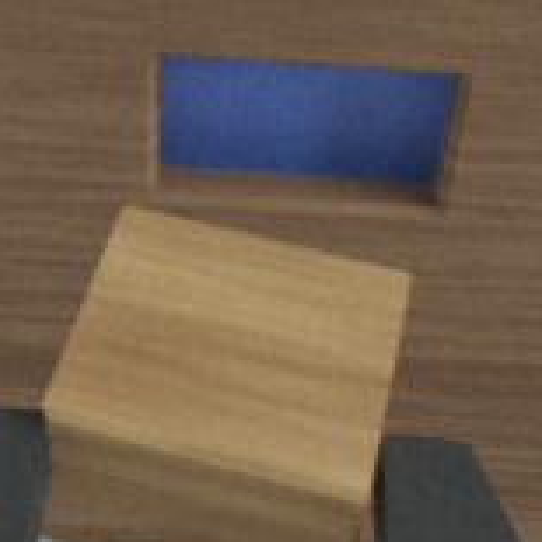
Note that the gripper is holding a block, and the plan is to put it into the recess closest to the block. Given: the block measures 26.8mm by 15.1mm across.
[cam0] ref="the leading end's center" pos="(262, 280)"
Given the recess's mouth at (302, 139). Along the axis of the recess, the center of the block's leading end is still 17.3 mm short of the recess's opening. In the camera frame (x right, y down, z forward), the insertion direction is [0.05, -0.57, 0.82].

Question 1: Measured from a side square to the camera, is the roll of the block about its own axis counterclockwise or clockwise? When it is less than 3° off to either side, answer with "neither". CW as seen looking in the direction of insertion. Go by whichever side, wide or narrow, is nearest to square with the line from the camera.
Counterclockwise
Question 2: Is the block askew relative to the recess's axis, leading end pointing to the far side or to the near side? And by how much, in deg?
7° to the near side
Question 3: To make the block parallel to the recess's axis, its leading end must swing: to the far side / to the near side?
Far side
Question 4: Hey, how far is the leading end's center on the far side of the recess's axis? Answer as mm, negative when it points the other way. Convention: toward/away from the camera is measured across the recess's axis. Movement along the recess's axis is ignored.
2
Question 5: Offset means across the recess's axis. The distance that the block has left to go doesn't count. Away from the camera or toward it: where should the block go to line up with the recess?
Toward it
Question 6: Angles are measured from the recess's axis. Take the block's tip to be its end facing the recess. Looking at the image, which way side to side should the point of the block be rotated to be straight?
Left
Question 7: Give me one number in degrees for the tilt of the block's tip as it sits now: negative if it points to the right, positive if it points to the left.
-12°
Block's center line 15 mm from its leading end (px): (220, 424)
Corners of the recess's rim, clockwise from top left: (157, 60), (462, 80), (436, 212), (155, 193)
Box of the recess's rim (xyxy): [155, 60, 462, 212]
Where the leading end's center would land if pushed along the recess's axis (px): (267, 153)
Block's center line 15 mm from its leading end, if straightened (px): (258, 417)
